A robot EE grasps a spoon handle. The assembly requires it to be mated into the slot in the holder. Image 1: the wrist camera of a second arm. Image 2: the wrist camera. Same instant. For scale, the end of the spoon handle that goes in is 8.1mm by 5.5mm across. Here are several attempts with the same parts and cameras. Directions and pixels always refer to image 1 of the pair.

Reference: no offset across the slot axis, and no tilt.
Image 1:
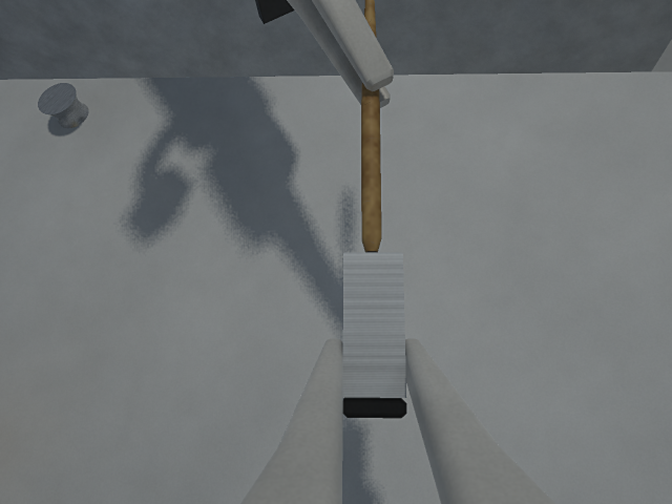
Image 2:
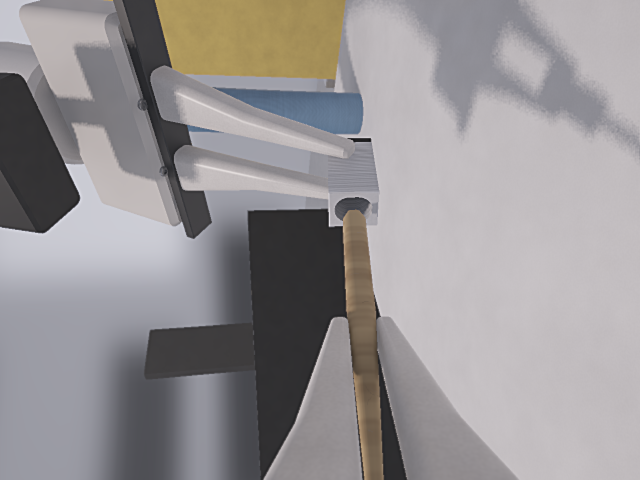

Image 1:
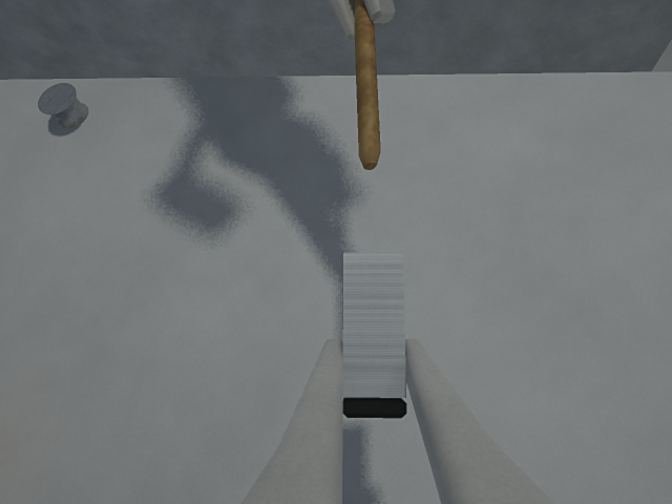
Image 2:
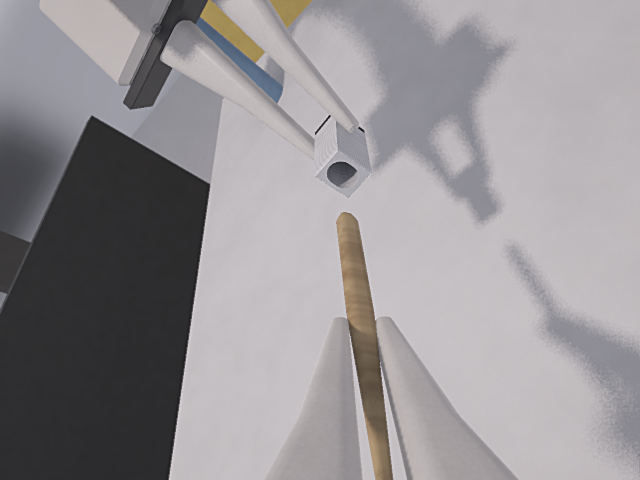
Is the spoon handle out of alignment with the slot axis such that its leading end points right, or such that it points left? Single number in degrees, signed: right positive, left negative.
2

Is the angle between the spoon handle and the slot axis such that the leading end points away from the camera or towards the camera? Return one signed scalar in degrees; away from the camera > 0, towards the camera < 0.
-1

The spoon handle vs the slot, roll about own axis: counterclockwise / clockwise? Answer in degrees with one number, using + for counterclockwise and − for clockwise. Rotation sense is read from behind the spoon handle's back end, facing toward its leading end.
18

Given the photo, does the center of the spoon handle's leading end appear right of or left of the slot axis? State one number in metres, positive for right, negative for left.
0.000

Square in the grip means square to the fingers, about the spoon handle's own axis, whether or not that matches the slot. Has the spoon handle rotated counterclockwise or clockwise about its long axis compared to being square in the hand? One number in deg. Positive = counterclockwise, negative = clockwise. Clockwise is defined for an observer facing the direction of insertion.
-21
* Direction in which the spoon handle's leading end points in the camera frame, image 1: [0.02, 0.96, -0.27]
